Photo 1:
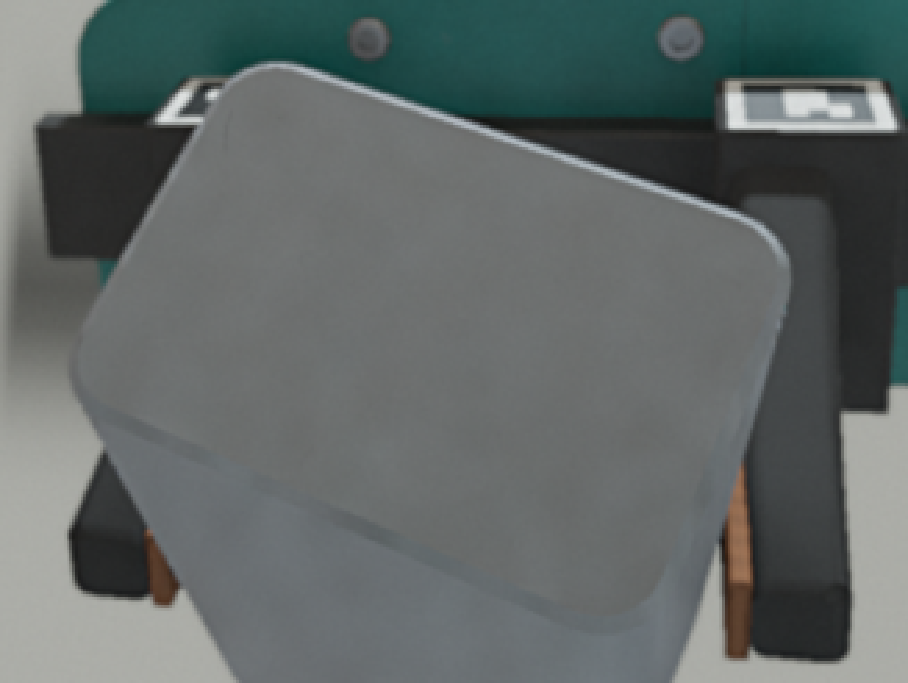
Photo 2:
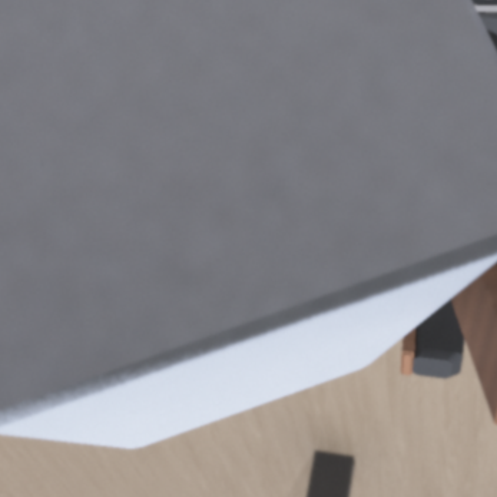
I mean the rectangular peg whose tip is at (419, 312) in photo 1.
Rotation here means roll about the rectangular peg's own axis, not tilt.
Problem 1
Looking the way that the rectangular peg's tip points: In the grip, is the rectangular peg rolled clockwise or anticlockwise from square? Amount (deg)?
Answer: Anticlockwise, 19 deg
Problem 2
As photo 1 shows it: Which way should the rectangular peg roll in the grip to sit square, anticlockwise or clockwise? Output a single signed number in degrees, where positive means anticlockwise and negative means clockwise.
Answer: 19
